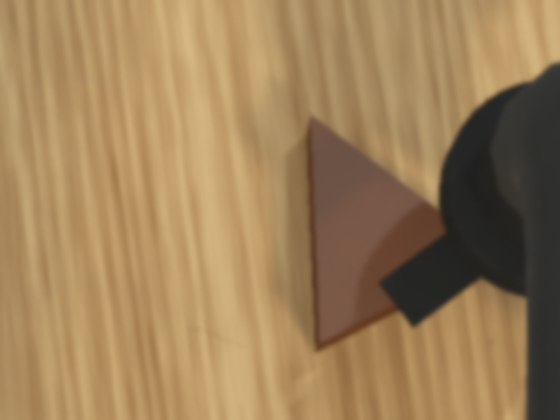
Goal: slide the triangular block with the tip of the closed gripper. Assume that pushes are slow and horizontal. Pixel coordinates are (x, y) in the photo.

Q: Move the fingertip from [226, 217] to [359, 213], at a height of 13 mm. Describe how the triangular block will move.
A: It slides, and turns clockwise by about 30° (seen from above).
